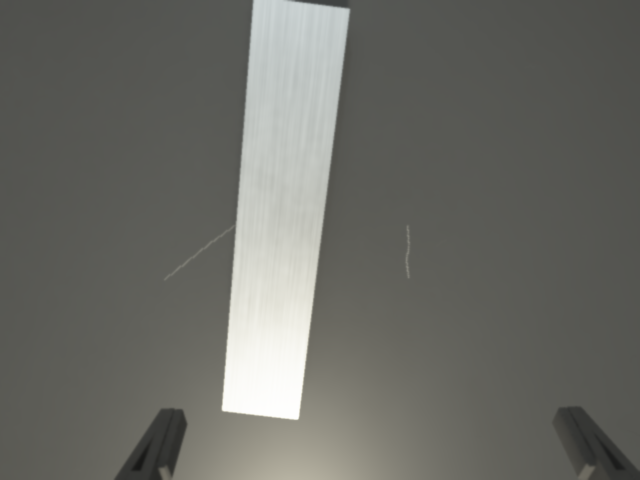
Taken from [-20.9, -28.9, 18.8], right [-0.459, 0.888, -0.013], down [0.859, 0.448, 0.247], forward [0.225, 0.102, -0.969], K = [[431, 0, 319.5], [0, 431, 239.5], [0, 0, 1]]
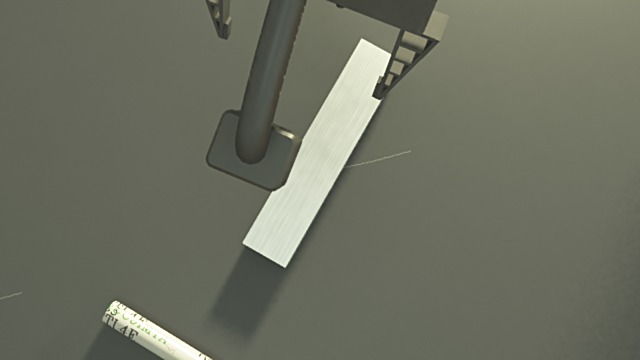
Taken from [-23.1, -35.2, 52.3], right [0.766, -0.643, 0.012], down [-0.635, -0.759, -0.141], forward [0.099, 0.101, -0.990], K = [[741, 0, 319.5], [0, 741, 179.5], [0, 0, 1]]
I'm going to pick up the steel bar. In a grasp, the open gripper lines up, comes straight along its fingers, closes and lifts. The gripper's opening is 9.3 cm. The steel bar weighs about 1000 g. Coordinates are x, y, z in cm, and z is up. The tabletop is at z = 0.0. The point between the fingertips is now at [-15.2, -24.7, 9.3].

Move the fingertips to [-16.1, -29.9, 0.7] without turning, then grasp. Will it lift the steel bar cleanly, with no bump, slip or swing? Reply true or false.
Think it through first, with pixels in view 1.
Open fingertips: [147, 222] and [363, 220]
Their height above the table: 0.7 cm
Way in: clear.
The fingers overlap it by 2.0 cm from their tips.
Width at the pads: 3.3 cm
Once gripped, the pads press on it about 5° from head-on.
Weight: about 1000 g
Center of mass: [281, 226]
The pads can hold that.
Answer: true

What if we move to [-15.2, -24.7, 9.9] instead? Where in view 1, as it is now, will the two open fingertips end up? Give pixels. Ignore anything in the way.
[177, 432] and [567, 430]

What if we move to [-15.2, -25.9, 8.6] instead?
[154, 381] and [503, 379]

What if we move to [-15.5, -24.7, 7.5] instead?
[208, 369] and [528, 367]

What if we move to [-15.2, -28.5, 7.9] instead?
[79, 328] and [414, 325]
